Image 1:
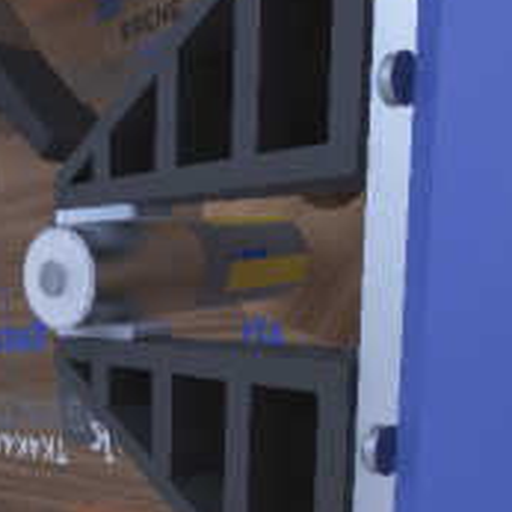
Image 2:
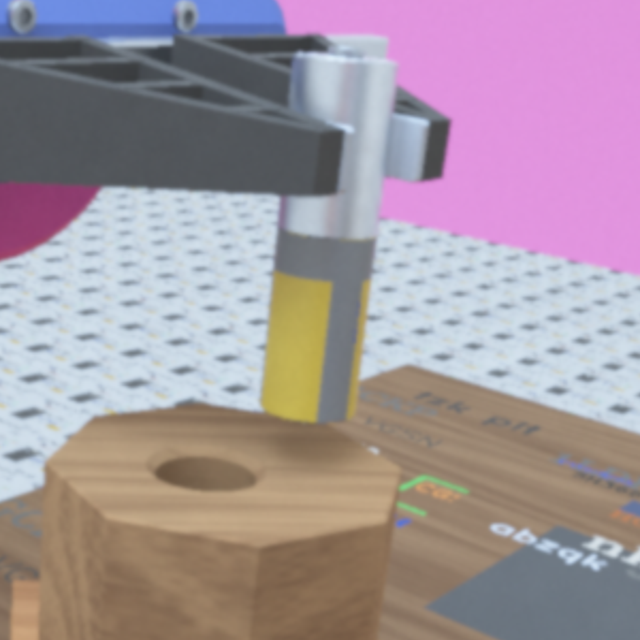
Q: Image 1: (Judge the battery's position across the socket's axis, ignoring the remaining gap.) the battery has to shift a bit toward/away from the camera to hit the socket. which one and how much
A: toward, 4.3 mm

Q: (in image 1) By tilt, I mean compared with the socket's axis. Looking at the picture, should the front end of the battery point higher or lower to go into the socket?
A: lower

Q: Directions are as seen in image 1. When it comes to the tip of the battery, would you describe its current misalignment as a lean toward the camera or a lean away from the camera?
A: Away

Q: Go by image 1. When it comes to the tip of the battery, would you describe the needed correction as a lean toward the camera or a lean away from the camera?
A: Toward

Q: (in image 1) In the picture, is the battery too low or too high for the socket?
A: It's too low in the picture.
